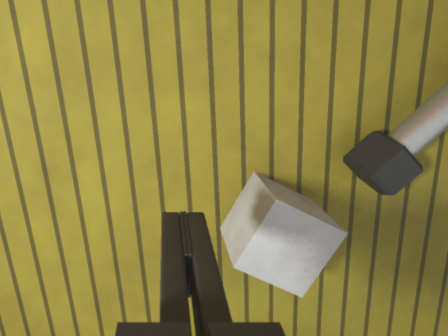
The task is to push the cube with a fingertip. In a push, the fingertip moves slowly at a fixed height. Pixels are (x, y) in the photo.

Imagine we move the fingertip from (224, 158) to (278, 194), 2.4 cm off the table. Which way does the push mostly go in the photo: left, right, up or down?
right

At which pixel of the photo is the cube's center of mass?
(276, 230)

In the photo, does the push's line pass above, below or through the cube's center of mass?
Above it

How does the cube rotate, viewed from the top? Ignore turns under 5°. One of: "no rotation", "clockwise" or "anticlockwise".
clockwise
